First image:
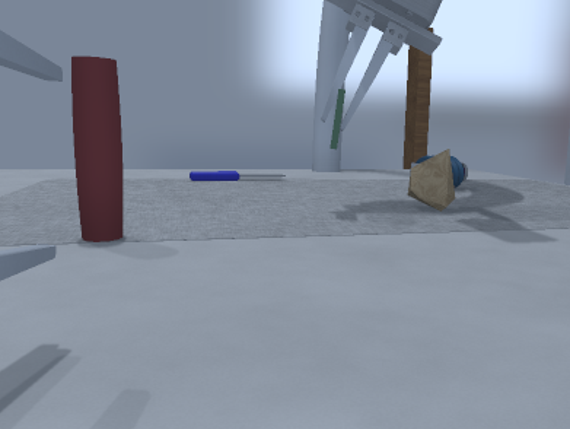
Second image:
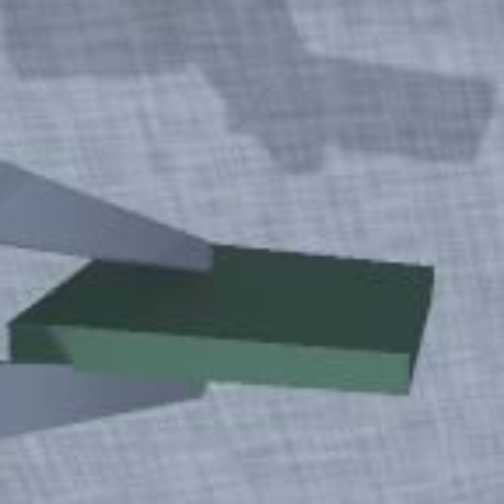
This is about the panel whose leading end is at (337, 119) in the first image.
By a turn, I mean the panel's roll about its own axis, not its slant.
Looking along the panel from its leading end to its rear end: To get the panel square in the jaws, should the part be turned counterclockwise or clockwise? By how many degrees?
clockwise, 17.5°
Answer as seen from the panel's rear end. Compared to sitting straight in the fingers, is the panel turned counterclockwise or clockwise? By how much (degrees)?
clockwise, 17.5°
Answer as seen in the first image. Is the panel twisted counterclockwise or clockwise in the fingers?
counterclockwise
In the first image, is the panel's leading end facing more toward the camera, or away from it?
toward
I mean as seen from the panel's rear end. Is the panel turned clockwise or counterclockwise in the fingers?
clockwise
